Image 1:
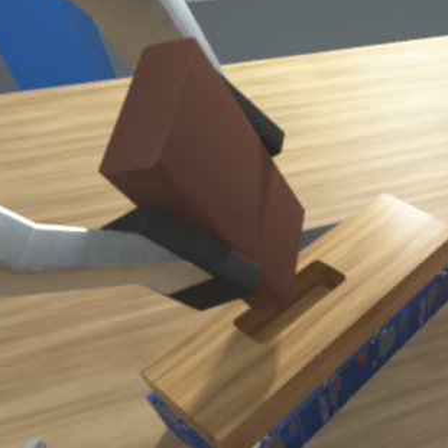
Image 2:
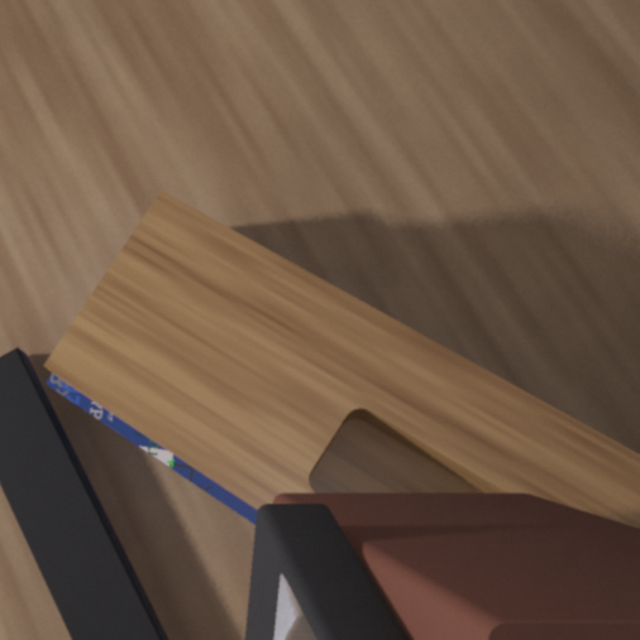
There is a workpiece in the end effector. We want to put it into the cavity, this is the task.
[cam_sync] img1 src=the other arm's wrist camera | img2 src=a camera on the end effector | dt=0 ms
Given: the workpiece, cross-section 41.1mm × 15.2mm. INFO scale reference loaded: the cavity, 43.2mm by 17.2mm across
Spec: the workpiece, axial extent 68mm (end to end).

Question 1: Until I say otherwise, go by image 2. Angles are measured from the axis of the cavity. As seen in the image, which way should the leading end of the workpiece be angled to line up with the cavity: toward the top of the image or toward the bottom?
bottom
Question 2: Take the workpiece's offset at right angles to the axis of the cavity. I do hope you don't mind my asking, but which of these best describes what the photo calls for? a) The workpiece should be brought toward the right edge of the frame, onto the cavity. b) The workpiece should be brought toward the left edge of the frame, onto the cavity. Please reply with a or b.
a
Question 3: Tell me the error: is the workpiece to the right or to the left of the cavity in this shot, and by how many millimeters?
To the left, 8.2 millimeters
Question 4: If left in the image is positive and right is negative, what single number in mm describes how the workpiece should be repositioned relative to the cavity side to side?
-8.2 mm
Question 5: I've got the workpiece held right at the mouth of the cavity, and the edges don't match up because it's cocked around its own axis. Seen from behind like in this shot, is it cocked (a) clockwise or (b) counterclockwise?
b
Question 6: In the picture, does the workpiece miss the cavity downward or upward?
It misses downward in the picture.
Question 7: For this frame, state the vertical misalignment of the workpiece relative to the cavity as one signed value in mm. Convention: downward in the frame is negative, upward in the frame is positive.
-4.3 mm
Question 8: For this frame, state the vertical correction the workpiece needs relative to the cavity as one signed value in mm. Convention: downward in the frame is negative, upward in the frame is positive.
+4.3 mm
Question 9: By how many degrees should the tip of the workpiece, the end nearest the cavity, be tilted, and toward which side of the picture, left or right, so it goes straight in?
15.6° to the right
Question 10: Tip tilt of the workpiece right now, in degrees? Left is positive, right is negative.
+15.6°
